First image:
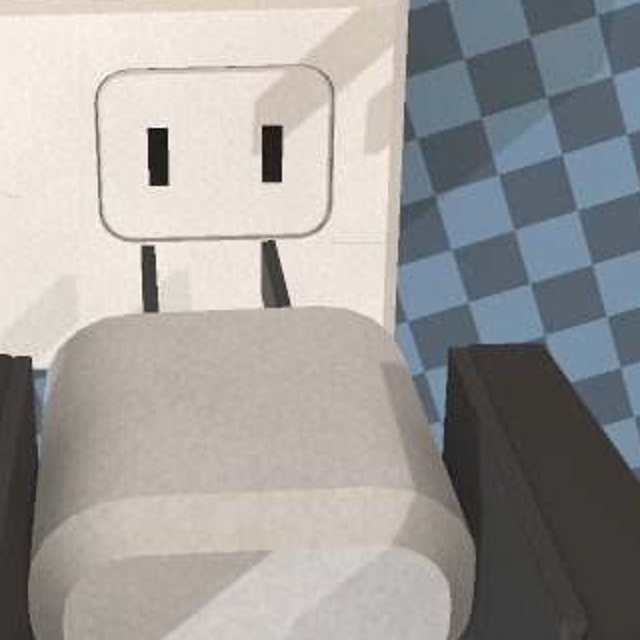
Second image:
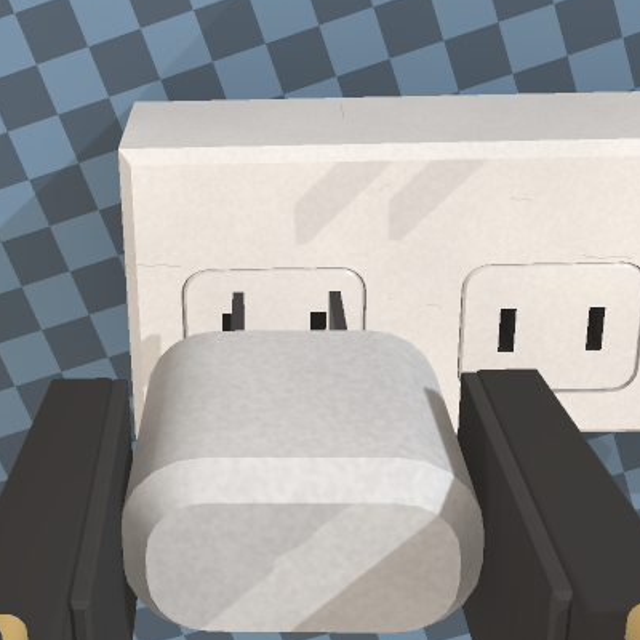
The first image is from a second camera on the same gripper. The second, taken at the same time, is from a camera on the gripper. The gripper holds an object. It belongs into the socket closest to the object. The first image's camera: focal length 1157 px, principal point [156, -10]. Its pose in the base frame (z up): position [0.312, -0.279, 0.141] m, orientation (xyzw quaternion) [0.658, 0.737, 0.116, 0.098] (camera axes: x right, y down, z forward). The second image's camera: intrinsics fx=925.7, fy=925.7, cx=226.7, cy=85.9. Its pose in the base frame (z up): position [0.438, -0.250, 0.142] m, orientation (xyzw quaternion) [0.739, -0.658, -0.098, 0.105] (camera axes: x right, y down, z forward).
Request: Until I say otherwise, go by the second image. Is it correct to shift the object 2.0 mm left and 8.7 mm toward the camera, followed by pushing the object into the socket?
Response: Not yet. That move goes the wrong way. Move the object 2.0 mm left and 8.7 mm away from the camera. Then slide it straight in.
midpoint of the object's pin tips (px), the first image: [208, 266]
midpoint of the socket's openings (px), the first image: [215, 155]
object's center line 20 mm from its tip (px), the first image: [224, 389]
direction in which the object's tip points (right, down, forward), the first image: [-0.03, -0.33, 0.94]
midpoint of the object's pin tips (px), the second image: [286, 311]
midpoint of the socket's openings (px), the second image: [274, 334]
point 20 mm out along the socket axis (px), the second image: [280, 421]
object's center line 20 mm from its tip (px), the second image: [291, 398]
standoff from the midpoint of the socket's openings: 8.7 mm
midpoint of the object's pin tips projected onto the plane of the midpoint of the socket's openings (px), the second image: [283, 280]
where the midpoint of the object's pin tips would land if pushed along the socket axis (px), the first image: [204, 226]
